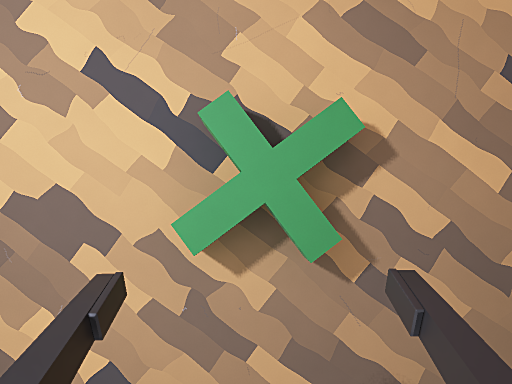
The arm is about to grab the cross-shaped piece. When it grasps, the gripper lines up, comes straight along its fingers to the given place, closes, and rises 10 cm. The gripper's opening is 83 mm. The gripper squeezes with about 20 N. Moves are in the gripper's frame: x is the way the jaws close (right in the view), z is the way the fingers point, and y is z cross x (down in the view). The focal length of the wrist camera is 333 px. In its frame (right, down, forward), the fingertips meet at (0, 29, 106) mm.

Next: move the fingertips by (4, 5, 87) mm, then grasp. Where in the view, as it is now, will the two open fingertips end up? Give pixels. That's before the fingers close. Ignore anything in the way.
(188, 196) and (334, 194)

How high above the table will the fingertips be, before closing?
37 mm

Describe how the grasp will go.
The fingers miss it, and close on air.

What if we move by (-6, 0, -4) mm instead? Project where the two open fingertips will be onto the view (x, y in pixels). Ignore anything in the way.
(101, 291) and (372, 287)

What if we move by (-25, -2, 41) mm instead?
(99, 221) and (292, 218)
